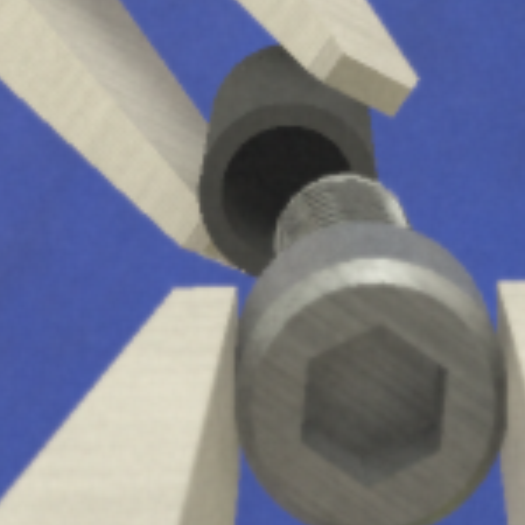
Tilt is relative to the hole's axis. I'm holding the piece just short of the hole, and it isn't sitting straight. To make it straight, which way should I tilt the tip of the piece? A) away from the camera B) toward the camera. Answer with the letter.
B

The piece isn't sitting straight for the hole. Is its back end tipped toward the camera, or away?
Toward

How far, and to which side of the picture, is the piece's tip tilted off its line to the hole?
2° to the left

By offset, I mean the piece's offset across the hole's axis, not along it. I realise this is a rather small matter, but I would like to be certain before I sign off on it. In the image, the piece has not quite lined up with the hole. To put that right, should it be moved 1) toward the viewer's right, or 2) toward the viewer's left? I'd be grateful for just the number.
2

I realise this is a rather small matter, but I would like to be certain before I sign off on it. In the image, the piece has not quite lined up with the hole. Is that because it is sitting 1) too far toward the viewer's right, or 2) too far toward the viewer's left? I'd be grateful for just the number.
1

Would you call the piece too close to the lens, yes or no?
Yes
